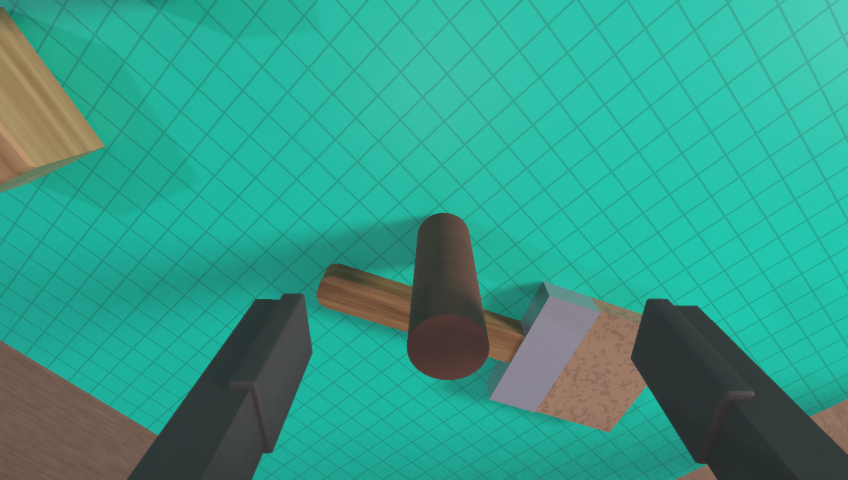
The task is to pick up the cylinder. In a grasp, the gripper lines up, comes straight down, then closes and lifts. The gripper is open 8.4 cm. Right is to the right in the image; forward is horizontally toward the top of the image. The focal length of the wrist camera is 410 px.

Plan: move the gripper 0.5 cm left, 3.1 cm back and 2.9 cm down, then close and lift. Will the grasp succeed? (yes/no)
no

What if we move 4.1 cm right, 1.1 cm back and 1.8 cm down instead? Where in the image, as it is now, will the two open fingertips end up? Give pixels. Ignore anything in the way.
[460, 319] and [738, 323]

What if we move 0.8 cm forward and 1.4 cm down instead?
[319, 272] and [621, 276]

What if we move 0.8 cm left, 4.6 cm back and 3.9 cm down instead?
[330, 358] and [545, 362]

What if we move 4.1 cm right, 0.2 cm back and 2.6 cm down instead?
[462, 281] and [731, 285]
